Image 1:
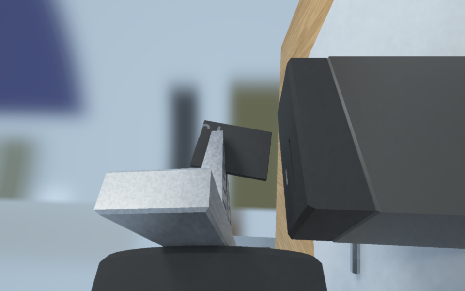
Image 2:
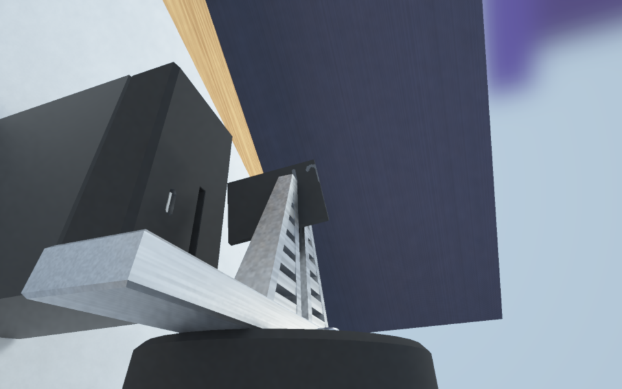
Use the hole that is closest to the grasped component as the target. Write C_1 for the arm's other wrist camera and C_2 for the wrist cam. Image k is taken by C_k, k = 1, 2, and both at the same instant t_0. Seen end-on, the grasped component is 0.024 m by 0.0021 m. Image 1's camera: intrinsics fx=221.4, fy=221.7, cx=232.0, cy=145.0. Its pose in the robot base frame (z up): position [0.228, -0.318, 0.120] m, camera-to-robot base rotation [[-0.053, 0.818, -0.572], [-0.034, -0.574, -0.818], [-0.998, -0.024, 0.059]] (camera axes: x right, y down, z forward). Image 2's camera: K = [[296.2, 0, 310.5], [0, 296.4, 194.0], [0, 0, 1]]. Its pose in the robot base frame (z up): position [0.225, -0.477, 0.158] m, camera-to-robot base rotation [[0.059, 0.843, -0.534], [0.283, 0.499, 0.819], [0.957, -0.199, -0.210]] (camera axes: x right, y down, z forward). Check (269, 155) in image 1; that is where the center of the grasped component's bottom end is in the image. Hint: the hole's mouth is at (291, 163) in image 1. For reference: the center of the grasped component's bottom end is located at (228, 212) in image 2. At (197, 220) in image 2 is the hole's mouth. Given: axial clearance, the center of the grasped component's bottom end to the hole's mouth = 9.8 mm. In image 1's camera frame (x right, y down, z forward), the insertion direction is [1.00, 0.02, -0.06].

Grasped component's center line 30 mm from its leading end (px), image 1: (202, 143)
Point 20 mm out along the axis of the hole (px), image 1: (245, 161)
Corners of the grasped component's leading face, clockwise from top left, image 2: (227, 182), (229, 186), (230, 246), (227, 243)
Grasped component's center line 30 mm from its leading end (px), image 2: (315, 189)
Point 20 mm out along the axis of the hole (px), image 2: (253, 209)
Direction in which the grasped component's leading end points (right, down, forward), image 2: [-0.96, 0.26, 0.06]
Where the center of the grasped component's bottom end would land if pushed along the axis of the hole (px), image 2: (202, 217)
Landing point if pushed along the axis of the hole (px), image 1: (292, 156)

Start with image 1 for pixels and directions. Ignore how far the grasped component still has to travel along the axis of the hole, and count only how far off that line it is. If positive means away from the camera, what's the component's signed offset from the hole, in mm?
-0.9 mm

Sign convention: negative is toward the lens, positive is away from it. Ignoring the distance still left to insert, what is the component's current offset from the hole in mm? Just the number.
-0.9

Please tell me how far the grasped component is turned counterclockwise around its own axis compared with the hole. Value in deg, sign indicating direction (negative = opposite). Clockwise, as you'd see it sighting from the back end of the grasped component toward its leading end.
-2

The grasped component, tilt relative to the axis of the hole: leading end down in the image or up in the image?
Down

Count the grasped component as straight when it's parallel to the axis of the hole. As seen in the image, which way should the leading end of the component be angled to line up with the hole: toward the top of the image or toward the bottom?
top

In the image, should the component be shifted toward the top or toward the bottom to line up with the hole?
Toward the bottom

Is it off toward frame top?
Yes

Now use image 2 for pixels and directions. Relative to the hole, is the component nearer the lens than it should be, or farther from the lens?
Farther

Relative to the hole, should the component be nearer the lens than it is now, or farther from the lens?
Nearer
